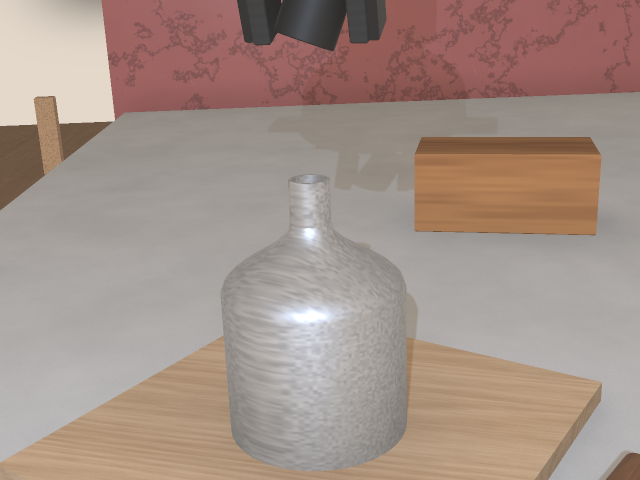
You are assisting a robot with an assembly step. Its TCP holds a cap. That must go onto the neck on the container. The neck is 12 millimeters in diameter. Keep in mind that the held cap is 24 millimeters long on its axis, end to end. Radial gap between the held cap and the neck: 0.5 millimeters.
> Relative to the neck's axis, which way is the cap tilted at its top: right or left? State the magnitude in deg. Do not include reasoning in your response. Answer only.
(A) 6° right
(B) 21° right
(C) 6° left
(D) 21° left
B

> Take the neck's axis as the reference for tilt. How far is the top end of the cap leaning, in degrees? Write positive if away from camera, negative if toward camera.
+4°
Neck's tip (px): (308, 178)
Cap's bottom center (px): (303, 41)
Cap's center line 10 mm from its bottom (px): (315, 5)
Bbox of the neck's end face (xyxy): [287, 173, 329, 184]
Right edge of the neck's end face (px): (329, 178)
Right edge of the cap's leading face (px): (333, 51)
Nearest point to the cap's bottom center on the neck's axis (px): (303, 41)
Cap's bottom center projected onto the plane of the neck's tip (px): (309, 179)
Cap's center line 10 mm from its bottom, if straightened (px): (302, 3)
